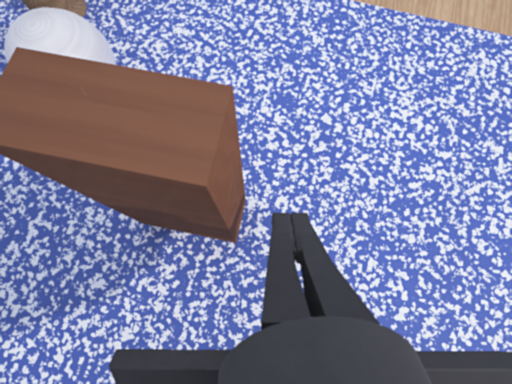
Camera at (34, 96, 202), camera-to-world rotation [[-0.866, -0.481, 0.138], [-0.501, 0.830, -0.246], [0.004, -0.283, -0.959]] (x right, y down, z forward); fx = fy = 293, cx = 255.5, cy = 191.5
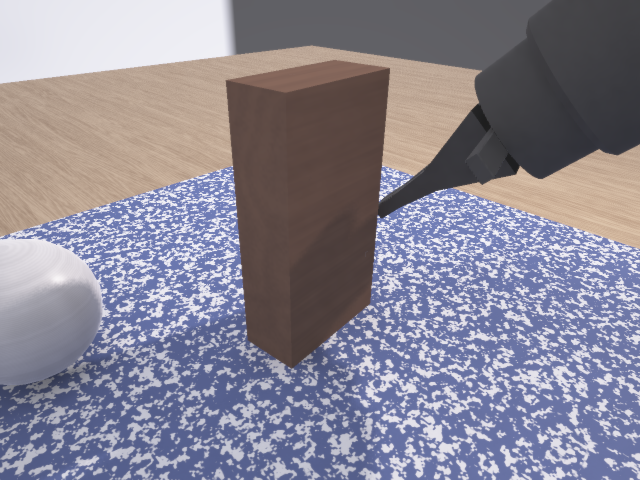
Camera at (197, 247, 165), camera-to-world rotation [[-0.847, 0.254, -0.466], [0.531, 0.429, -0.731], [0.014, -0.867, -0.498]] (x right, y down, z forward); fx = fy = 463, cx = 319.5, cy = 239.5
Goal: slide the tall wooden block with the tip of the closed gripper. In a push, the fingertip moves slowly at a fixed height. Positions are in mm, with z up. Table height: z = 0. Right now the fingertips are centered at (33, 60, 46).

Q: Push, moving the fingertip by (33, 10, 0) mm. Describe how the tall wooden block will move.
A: It slides along with almost no turn.

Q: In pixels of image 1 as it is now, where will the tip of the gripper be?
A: (228, 204)

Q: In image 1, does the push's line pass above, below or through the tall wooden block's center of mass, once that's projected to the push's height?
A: Through it

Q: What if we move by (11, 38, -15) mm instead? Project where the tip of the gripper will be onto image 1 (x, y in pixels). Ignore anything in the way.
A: (237, 270)

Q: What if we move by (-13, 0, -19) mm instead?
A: (304, 235)

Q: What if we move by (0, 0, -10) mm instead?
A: (287, 221)

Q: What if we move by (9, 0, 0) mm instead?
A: (274, 209)

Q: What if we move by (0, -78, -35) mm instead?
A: (335, 135)

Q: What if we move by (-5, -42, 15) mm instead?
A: (338, 148)

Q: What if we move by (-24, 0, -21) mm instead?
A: (321, 245)
